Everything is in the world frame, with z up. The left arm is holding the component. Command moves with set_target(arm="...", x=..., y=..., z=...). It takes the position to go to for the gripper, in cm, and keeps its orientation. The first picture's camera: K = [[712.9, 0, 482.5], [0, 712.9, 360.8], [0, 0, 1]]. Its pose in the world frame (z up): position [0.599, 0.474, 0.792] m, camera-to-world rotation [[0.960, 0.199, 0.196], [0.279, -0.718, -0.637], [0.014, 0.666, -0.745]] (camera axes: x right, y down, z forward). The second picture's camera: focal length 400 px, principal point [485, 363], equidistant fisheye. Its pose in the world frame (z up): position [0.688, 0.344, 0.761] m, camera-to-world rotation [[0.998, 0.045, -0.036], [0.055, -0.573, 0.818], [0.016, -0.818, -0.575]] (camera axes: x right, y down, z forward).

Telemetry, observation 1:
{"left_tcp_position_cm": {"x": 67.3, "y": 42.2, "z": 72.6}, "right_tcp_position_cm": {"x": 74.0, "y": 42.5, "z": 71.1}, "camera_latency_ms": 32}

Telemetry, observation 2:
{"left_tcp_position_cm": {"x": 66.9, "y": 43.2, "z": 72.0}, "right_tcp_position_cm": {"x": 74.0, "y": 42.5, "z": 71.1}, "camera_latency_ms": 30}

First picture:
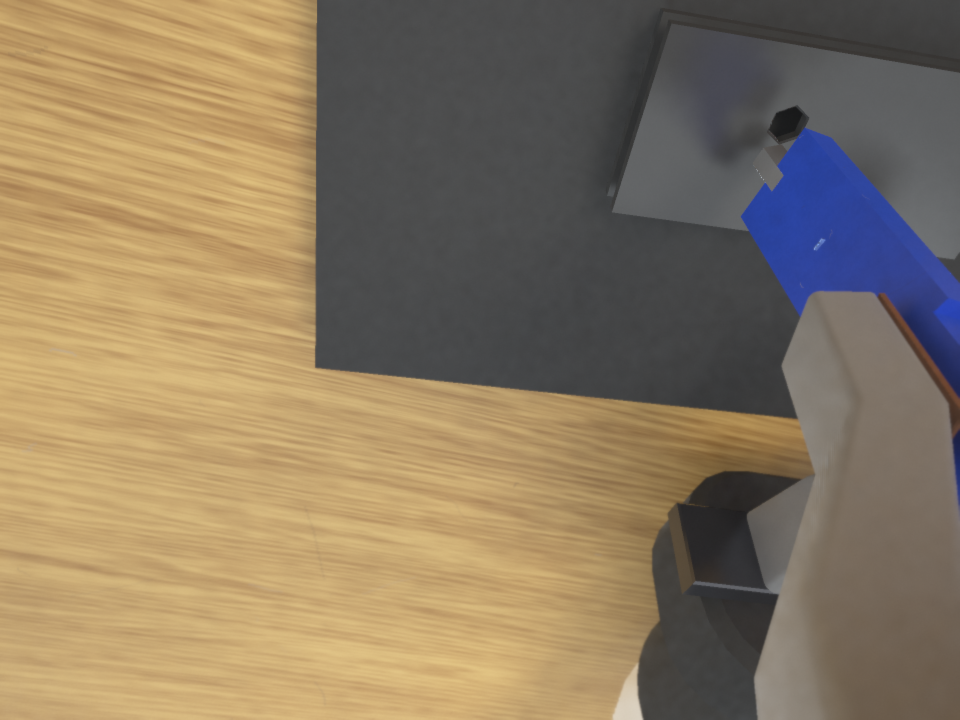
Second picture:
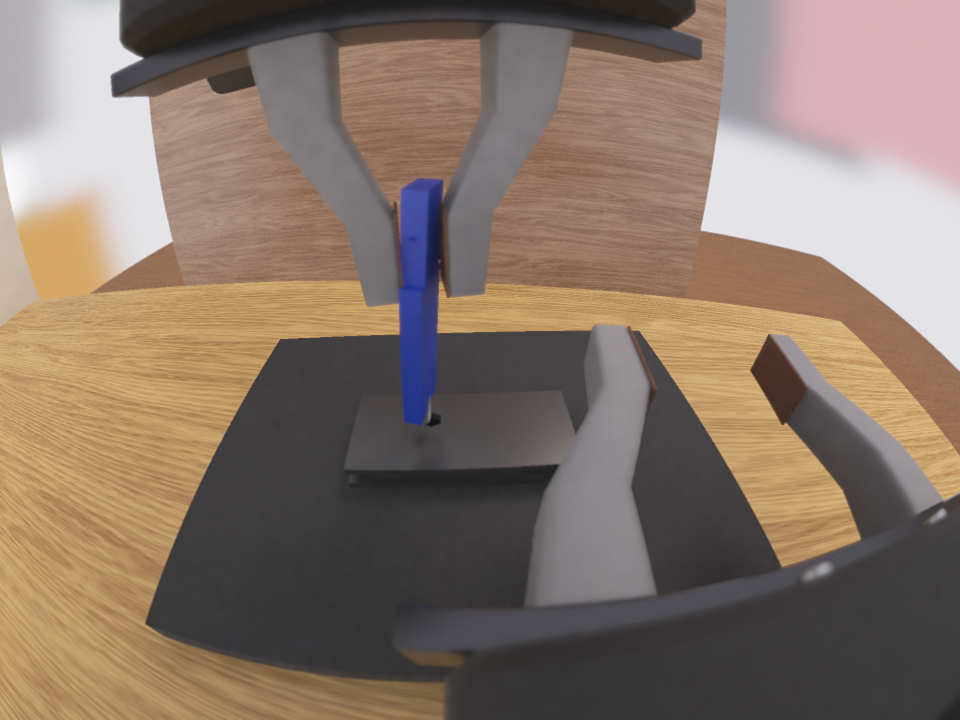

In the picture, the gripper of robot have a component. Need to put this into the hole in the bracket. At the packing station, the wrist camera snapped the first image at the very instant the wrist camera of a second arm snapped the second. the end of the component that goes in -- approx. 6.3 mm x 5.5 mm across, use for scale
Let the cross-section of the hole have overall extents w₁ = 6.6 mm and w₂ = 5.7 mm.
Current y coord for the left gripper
43.2
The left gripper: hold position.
set_target(arm="left", x=66.9, y=43.2, z=72.0)
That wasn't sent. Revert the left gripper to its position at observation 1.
set_target(arm="left", x=67.3, y=42.2, z=72.6)
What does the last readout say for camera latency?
30 ms
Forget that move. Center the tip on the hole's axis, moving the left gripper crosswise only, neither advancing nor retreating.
set_target(arm="left", x=67.1, y=43.7, z=72.0)
